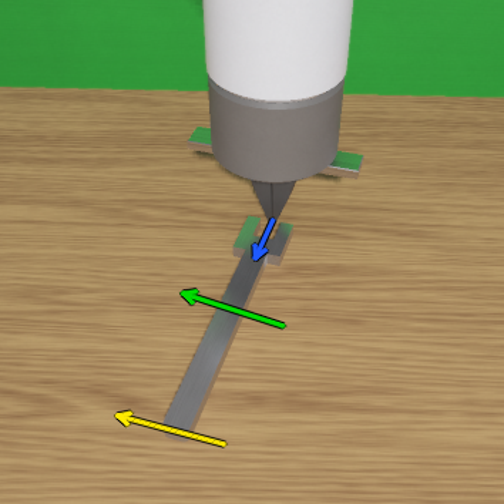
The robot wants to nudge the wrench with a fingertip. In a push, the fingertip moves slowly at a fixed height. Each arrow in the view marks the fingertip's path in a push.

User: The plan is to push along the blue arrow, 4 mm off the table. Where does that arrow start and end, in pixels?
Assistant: From (272, 220) to (255, 258)

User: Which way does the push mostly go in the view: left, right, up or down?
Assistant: down

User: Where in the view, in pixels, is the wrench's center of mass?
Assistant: (234, 305)

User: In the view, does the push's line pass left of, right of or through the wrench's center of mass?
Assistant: Through it

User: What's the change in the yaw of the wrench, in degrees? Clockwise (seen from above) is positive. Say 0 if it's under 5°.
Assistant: 0
